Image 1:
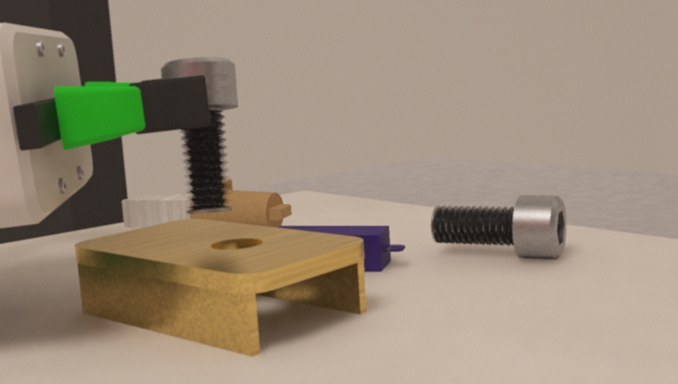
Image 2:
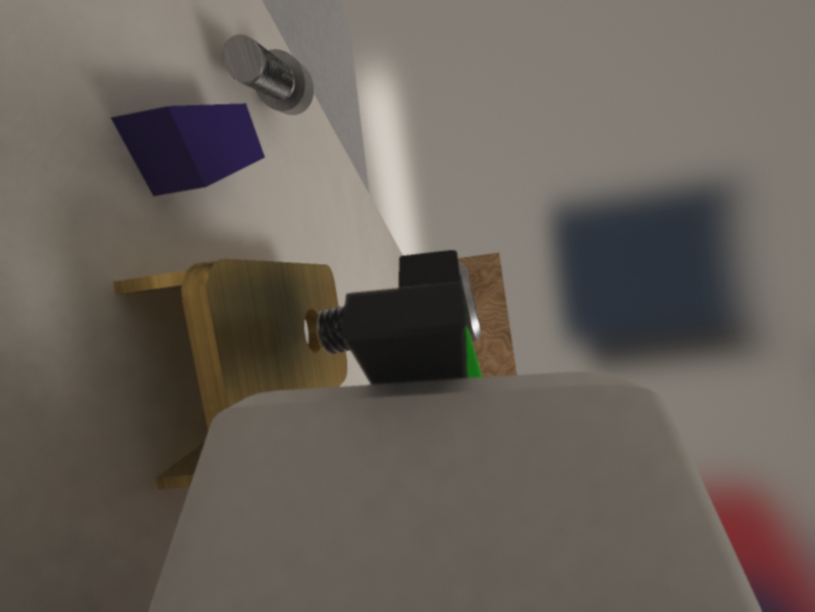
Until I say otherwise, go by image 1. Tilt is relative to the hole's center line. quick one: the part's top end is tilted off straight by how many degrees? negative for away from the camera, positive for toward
-9°

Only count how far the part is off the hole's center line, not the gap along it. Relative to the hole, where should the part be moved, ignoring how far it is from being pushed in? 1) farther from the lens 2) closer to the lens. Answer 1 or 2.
2

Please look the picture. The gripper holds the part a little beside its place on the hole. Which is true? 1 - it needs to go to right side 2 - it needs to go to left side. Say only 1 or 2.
1
